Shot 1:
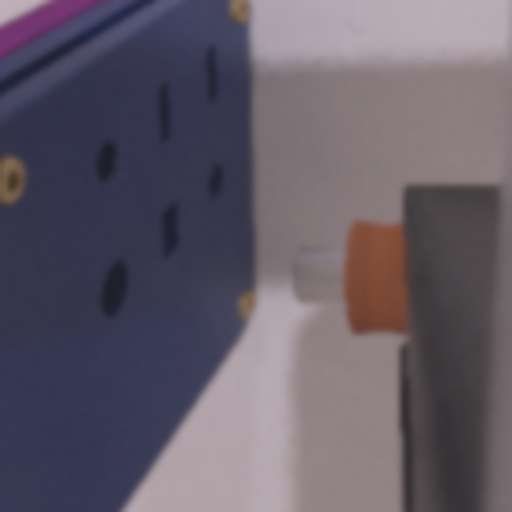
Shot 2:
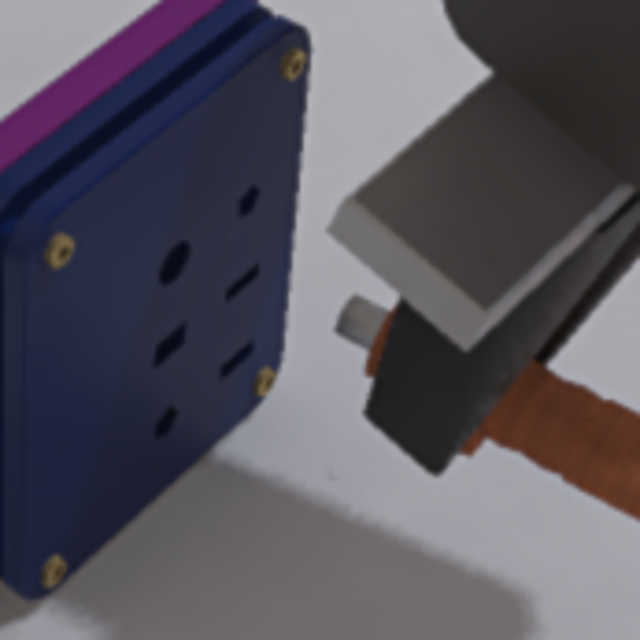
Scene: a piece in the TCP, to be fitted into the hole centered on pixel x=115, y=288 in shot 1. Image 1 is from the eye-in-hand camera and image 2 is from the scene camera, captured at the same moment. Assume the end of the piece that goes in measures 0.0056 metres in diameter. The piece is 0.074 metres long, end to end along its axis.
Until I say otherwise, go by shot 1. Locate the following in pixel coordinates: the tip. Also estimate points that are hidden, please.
[299, 274]

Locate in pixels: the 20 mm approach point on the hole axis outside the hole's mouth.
[283, 321]

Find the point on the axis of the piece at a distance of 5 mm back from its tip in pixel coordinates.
[346, 276]

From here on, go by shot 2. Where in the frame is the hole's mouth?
[174, 263]

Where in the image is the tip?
[346, 313]

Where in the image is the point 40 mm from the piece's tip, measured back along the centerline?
[633, 464]

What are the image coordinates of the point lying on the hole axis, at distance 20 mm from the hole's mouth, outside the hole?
[302, 335]

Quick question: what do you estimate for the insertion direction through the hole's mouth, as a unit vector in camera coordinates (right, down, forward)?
[-0.78, -0.45, 0.43]

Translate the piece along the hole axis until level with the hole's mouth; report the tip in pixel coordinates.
[204, 235]

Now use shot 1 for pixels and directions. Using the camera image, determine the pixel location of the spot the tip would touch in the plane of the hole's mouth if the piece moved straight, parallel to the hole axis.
[109, 240]

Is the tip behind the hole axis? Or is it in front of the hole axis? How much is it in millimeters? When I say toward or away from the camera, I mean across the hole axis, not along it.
in front, 3.8 mm

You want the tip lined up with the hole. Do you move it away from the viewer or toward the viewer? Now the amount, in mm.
away, 3.8 mm

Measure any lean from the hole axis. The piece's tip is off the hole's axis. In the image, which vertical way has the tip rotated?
Down

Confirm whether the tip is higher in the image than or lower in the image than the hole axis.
higher

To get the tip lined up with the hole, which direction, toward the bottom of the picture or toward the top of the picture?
down
